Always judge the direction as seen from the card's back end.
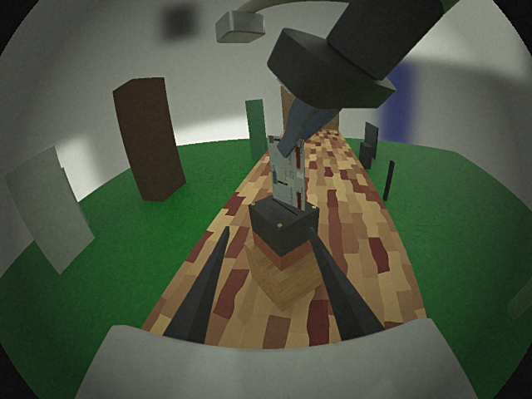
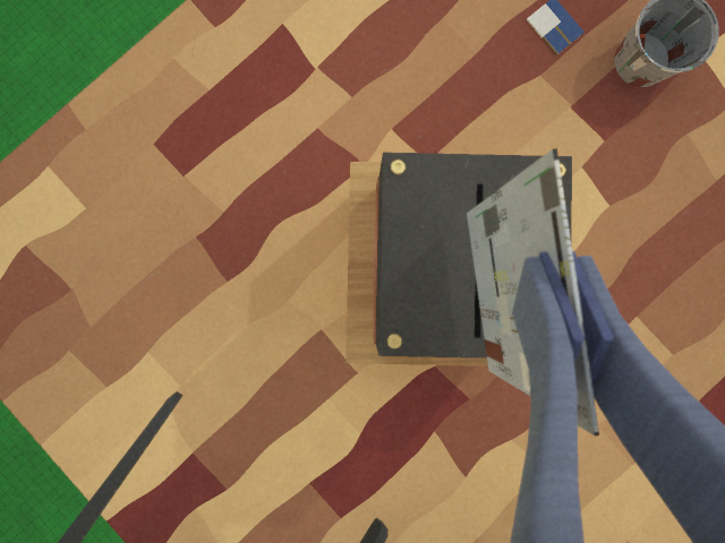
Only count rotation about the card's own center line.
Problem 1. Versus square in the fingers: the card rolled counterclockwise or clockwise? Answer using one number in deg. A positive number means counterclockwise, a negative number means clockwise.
6
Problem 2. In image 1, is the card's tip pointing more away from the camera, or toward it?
Away
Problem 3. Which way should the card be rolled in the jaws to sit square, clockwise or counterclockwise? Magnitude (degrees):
6° clockwise
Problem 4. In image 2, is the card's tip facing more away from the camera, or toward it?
Away
